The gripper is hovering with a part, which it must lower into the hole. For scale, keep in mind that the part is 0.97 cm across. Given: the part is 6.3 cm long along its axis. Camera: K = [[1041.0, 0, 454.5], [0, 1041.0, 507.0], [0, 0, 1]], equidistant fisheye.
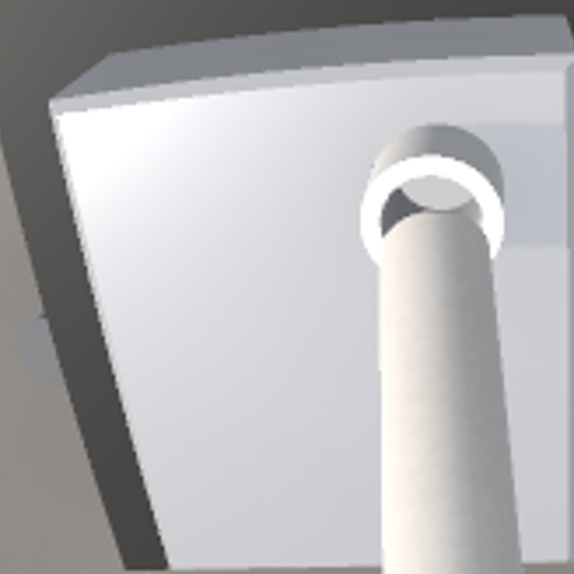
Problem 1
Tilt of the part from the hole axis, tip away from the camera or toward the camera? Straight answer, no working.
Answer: Toward
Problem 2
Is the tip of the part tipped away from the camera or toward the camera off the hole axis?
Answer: Toward
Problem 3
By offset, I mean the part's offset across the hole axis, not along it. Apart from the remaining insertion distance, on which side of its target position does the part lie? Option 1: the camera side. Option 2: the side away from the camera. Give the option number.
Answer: 1
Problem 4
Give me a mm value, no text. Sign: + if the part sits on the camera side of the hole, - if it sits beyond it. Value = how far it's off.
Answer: 1.2
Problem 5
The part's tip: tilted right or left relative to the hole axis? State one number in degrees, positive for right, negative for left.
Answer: -7
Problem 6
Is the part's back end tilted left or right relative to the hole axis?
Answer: Right
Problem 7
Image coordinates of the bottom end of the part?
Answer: (435, 252)
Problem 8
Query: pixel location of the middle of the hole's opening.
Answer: (431, 223)
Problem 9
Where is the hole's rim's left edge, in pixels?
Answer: (380, 217)
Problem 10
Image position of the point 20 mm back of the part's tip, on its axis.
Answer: (444, 429)
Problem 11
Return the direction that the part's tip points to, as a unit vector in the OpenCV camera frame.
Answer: [-0.05, -0.83, 0.55]
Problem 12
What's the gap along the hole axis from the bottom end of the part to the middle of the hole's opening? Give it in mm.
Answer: 9.3 mm
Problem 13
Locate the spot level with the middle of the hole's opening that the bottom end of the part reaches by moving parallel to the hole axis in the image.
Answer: (440, 213)
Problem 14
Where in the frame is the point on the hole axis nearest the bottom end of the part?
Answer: (426, 263)
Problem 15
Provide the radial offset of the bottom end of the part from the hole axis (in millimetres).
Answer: 1.4
